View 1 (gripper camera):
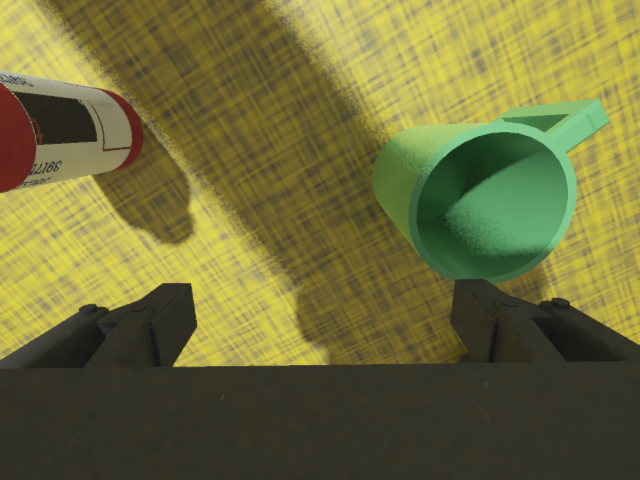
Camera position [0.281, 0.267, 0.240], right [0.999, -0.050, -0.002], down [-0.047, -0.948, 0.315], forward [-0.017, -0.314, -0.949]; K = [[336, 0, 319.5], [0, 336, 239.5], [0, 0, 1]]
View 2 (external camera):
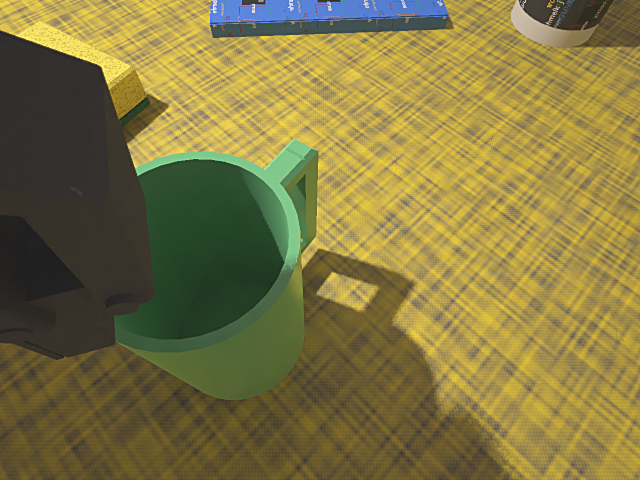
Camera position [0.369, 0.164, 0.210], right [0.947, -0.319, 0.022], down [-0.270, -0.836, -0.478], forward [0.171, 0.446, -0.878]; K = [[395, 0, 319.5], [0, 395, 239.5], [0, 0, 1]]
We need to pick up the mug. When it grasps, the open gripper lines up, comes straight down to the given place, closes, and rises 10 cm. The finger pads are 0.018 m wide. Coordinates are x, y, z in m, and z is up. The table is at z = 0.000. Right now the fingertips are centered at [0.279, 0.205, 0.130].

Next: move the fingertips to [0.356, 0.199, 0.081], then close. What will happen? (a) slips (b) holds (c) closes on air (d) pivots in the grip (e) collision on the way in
a

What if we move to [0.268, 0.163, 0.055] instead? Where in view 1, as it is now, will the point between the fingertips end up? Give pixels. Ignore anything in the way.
[307, 305]

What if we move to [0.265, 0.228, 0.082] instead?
[290, 214]
